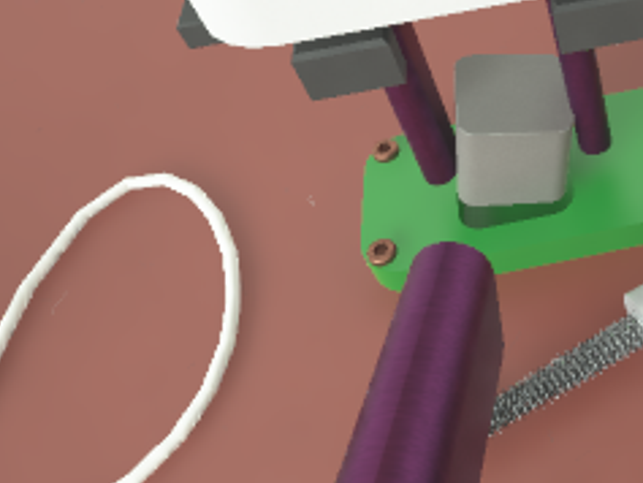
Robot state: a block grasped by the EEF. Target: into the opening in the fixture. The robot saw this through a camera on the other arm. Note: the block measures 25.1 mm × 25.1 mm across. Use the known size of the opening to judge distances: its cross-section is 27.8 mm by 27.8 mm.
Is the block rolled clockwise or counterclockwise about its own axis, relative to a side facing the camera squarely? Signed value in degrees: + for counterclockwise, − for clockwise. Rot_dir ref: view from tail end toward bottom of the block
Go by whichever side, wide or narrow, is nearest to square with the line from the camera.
6
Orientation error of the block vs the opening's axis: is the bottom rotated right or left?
Left
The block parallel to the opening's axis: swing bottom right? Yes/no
Yes
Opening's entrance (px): (513, 175)
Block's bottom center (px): (510, 163)
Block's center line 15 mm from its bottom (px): (511, 120)
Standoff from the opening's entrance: 4.6 mm
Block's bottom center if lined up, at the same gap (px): (509, 164)
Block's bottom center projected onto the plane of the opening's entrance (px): (513, 175)
